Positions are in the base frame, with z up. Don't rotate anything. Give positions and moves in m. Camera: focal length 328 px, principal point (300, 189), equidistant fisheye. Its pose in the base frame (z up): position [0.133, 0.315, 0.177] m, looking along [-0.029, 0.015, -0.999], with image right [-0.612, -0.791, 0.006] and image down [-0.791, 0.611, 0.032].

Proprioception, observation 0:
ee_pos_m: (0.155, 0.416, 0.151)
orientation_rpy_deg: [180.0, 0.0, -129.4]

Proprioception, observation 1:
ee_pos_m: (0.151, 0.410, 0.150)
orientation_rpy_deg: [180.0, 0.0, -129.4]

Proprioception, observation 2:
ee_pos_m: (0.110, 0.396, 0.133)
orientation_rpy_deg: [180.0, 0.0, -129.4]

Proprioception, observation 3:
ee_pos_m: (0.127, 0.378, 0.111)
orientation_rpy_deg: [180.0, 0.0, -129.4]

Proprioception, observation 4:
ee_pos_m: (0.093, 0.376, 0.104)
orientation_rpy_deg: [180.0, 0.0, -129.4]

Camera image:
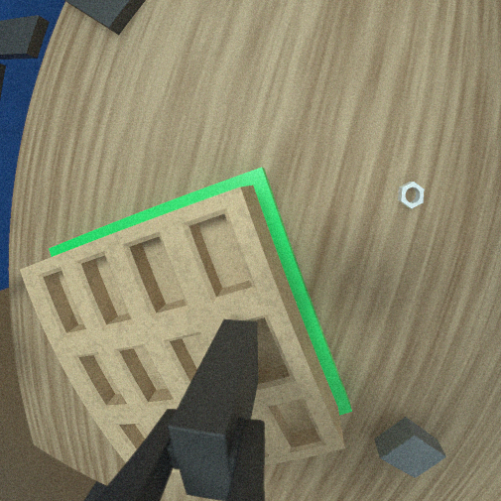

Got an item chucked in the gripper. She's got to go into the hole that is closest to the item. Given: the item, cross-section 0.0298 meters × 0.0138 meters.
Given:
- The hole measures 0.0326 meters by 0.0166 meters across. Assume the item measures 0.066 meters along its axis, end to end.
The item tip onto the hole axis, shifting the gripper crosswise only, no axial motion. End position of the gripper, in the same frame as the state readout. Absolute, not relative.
(0.084, 0.374, 0.104)

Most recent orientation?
[180.0, 0.0, -129.4]
